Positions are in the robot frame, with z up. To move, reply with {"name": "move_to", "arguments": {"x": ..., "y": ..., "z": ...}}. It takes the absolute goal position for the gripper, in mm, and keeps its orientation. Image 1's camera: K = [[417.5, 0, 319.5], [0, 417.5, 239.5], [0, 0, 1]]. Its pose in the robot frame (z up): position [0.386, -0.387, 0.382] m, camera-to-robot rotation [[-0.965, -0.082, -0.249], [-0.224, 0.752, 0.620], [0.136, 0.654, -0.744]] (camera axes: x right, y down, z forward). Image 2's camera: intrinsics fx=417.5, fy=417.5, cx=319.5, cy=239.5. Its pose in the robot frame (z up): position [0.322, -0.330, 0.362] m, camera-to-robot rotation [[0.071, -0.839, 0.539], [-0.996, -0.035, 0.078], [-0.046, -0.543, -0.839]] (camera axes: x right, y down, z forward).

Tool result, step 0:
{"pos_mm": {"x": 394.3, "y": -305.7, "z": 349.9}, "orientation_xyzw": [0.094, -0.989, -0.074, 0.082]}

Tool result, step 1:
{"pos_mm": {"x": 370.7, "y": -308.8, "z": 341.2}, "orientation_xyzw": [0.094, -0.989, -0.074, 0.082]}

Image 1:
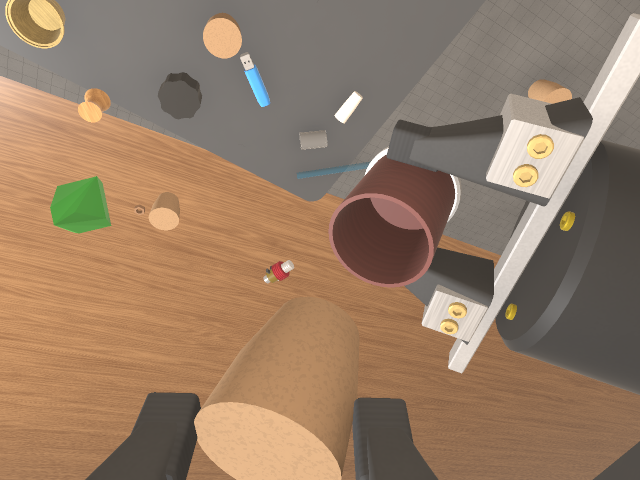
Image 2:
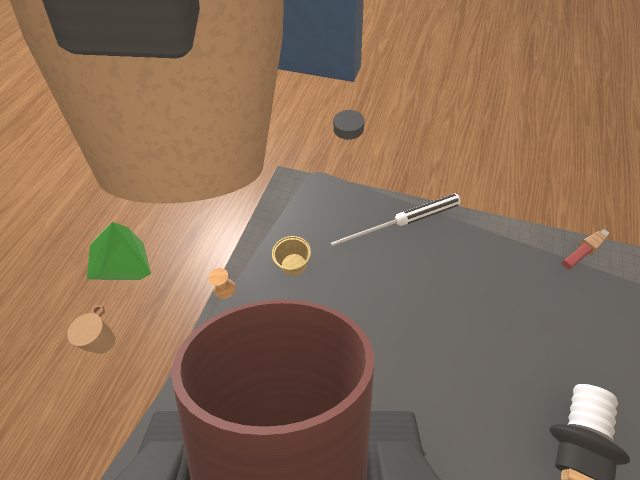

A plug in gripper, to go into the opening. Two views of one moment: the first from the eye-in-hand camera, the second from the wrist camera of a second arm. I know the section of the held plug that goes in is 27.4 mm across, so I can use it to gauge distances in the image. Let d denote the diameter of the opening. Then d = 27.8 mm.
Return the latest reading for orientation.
[0.094, -0.989, -0.074, 0.082]

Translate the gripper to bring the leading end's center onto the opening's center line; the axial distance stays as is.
{"name": "move_to", "arguments": {"x": 368.0, "y": -320.7, "z": 343.0}}

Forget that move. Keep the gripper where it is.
{"name": "move_to", "arguments": {"x": 370.7, "y": -308.8, "z": 341.2}}
